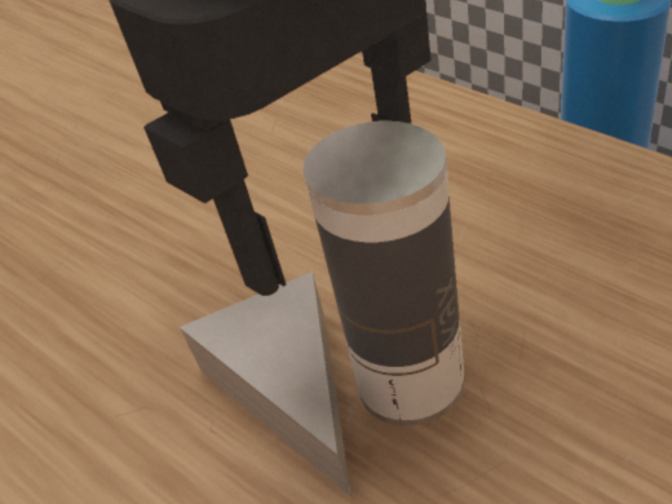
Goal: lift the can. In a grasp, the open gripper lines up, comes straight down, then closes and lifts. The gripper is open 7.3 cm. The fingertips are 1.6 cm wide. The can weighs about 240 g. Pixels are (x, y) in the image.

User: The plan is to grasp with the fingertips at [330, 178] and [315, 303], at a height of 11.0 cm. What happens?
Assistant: It slips out as the fingers close.
